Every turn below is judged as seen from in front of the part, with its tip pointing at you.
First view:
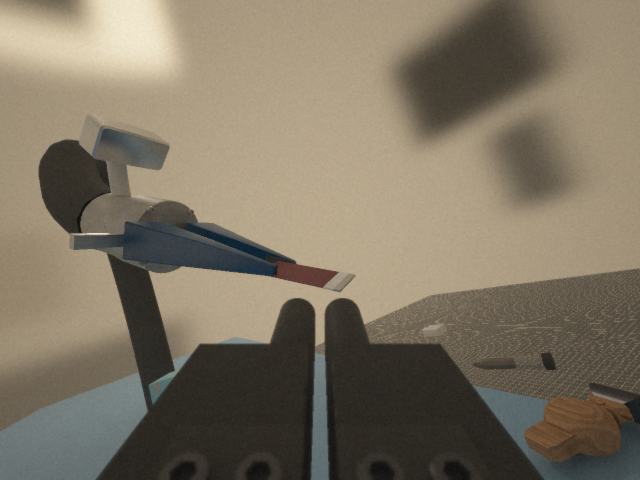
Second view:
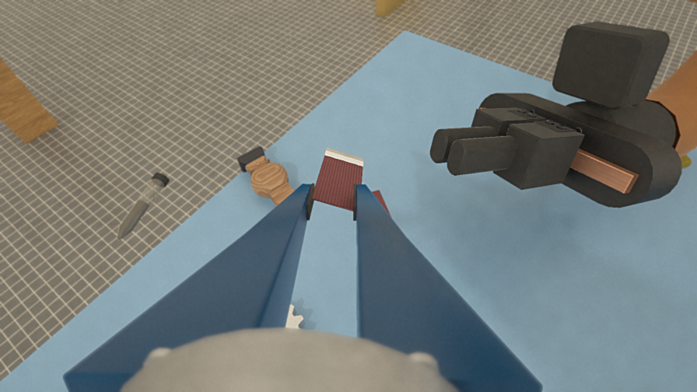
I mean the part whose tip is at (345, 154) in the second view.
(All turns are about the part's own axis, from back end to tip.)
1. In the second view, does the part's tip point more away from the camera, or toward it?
Away
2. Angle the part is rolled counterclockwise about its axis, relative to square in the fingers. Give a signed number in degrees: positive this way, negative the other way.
17
